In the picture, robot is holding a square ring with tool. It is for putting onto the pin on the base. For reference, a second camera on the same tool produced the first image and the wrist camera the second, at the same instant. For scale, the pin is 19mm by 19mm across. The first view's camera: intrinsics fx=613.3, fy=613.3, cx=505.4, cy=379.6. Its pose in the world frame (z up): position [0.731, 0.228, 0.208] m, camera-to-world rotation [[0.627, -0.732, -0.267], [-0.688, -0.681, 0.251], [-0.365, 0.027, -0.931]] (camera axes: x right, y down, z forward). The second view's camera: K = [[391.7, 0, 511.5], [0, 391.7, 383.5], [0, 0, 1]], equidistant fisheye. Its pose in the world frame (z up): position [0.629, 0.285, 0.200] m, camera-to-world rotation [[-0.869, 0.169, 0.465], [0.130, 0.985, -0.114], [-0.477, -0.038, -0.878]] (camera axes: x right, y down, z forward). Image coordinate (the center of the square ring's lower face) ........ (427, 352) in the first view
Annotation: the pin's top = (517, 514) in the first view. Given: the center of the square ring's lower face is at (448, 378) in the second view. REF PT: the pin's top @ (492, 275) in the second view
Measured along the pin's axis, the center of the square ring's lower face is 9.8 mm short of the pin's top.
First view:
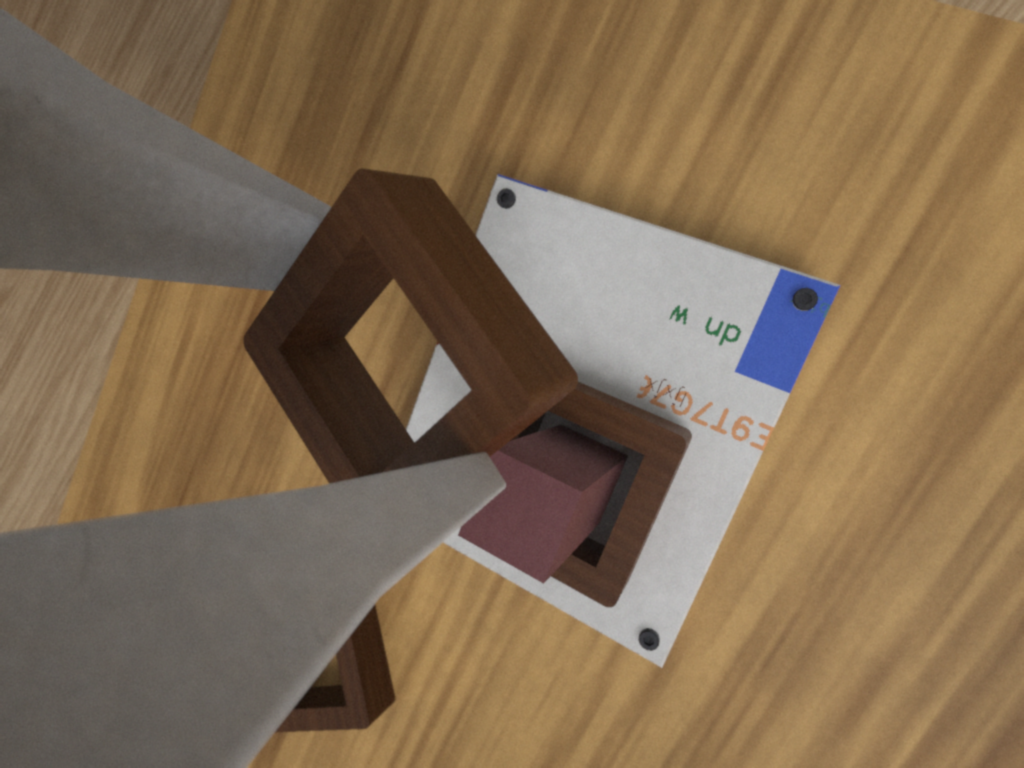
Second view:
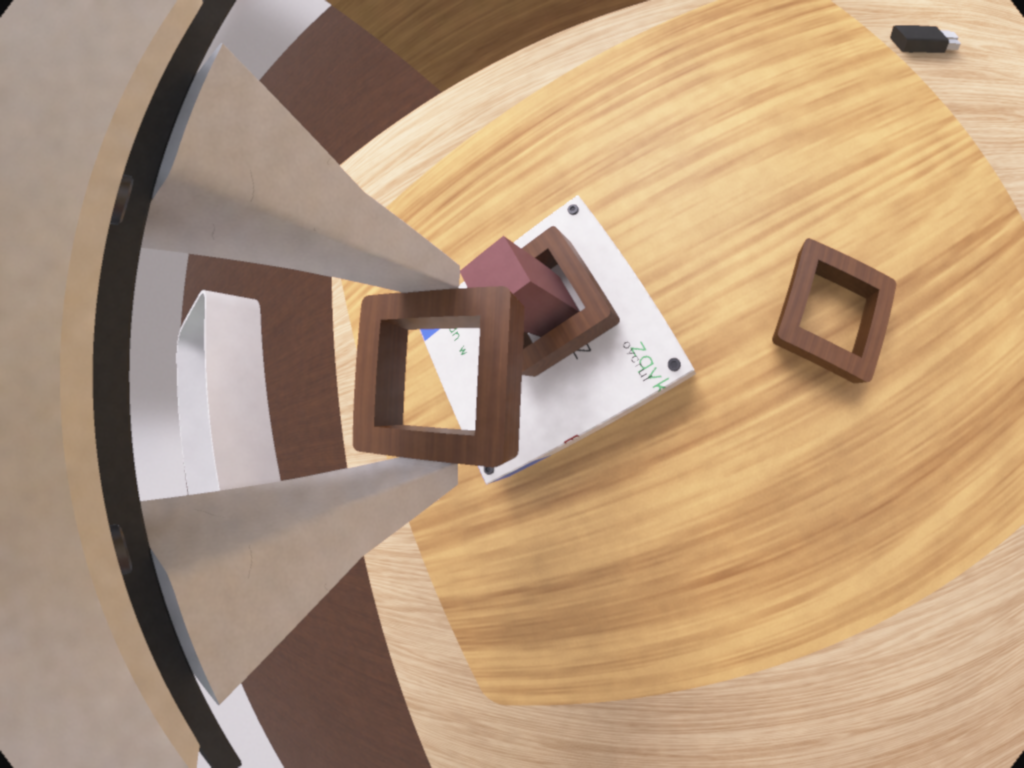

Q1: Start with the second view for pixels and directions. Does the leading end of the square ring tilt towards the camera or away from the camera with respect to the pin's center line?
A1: Away
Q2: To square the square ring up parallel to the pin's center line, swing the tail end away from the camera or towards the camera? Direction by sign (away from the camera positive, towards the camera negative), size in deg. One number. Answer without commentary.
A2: 12.9
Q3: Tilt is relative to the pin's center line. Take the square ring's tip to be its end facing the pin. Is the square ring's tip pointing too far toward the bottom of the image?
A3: Yes
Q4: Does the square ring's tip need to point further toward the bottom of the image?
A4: No
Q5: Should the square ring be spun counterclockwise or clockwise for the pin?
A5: Counterclockwise
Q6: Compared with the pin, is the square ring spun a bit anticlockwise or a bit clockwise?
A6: clockwise
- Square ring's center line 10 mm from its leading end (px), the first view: (389, 361)
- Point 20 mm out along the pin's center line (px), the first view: (472, 544)
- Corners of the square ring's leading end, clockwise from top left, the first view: (430, 172), (584, 381), (424, 509), (308, 330)
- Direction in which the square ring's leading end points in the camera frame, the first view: [0.52, -0.19, 0.83]
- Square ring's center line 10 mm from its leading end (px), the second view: (433, 375)
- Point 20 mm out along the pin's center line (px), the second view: (453, 255)
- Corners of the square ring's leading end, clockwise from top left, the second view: (390, 308), (525, 302), (518, 459), (382, 446)
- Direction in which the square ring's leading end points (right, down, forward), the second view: [0.25, 0.06, 0.97]
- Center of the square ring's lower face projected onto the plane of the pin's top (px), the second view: (468, 379)
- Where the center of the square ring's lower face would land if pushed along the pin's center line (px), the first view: (451, 353)
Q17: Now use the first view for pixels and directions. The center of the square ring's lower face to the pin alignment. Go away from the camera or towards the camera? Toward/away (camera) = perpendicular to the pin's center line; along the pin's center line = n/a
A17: Towards
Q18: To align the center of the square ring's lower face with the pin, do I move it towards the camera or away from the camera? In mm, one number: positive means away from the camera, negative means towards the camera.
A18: -4.7
